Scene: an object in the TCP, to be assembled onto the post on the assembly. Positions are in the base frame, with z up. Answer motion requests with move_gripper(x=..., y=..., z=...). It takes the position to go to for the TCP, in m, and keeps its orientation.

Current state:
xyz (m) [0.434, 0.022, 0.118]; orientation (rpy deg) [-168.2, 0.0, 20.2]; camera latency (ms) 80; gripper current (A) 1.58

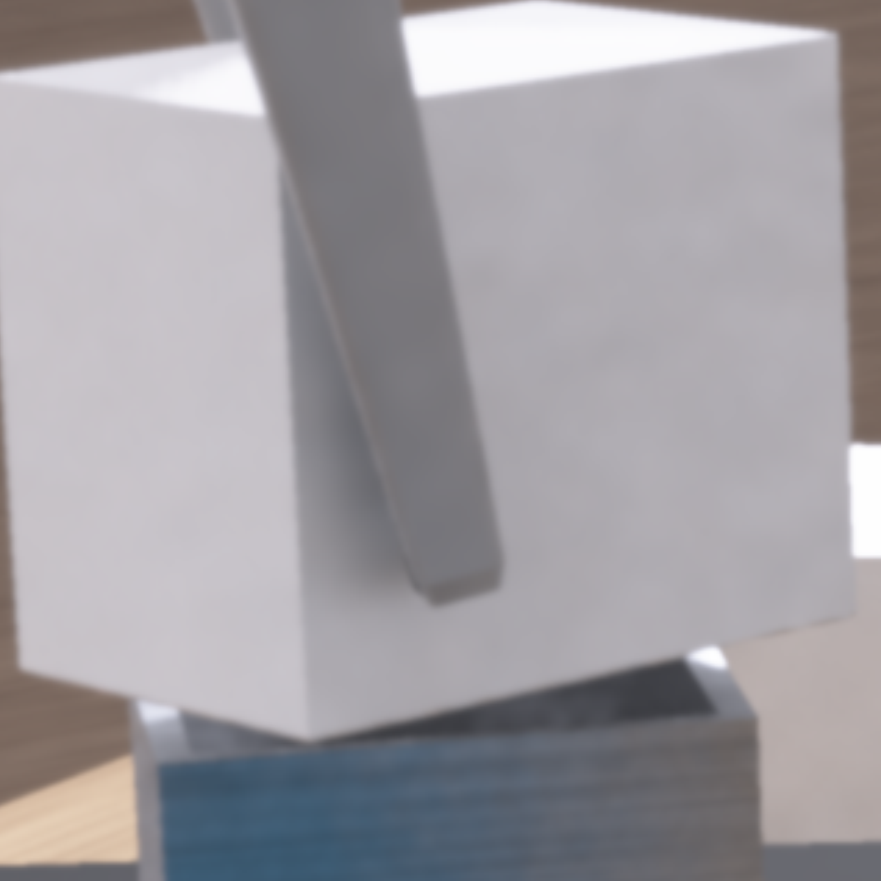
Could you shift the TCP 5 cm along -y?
move_gripper(x=0.434, y=-0.028, z=0.118)

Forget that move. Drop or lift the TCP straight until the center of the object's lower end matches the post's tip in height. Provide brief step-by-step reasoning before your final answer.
Now at [0.434, 0.022, 0.118]
Move by [0.000, 0.000, -0.003]
x: 0.434 + 0.000 = 0.434
y: 0.022 + 0.000 = 0.022
z: 0.118 - 0.003 = 0.115
Answer: move_gripper(x=0.434, y=0.022, z=0.115)
